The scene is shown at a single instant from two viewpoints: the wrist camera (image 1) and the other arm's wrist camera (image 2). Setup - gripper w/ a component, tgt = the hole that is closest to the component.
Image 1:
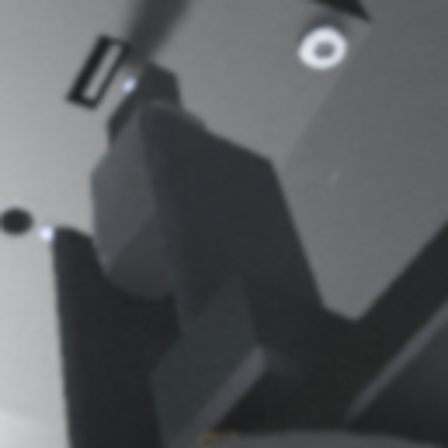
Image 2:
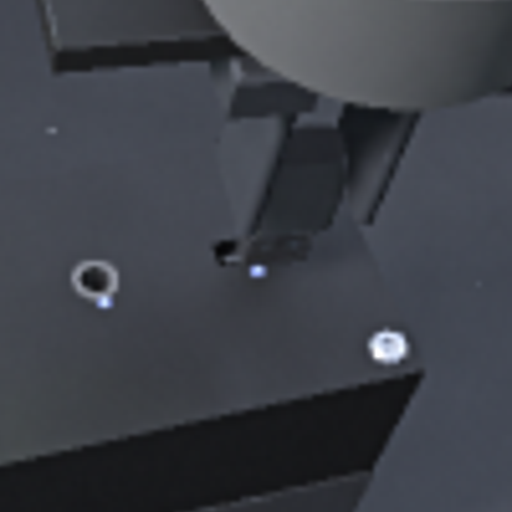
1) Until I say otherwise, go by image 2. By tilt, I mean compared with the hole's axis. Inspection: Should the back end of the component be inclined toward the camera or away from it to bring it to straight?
The back end should be inclined 2° toward the camera.

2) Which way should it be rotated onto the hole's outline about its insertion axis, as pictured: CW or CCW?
CCW

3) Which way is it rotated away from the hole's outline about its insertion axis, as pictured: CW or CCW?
CW

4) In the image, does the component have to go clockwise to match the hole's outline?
No.

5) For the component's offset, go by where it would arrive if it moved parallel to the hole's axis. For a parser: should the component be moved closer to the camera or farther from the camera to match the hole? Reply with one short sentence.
It should be moved farther from the camera.

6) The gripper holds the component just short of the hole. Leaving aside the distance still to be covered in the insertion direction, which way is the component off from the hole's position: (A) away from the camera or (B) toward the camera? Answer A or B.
B

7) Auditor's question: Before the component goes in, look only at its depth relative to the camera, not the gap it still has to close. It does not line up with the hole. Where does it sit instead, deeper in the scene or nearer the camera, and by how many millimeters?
Nearer the camera, 4 mm

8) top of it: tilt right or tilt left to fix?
right

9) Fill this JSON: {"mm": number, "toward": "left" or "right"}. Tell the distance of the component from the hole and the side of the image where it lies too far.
{"mm": 4, "toward": "right"}

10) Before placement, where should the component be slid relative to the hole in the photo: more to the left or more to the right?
It should be slid more to the left.

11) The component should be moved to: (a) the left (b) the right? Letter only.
a
